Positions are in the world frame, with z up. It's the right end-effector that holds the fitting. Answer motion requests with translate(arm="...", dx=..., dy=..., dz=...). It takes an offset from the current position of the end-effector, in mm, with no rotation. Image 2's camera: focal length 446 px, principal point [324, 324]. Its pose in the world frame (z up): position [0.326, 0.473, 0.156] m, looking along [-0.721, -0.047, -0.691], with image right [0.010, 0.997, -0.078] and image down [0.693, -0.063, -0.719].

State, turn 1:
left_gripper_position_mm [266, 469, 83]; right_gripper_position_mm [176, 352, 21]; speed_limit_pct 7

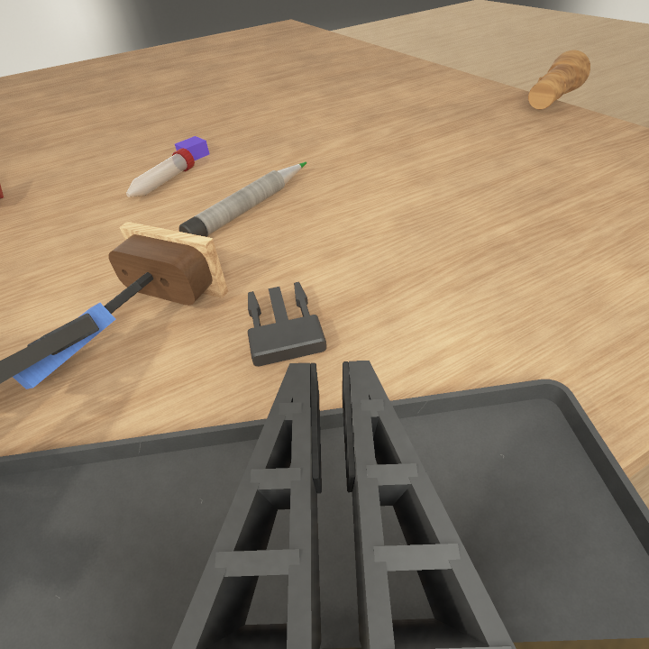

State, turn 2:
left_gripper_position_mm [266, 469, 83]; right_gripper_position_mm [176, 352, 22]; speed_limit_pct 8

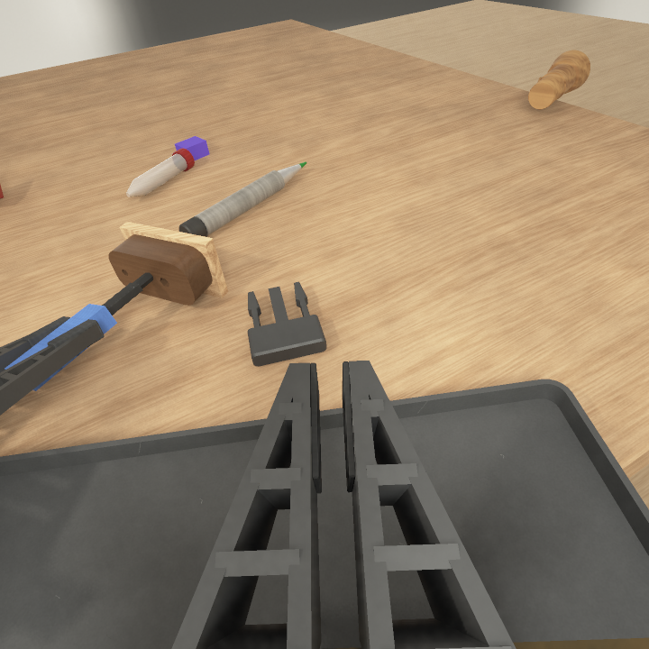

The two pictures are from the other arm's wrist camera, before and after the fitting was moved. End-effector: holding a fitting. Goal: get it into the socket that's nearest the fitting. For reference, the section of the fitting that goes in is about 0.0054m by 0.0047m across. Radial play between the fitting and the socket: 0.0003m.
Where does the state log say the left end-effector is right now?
[266, 469, 83]
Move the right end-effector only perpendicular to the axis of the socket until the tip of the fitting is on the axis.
translate(arm="right", dx=3, dy=8, dz=-3)
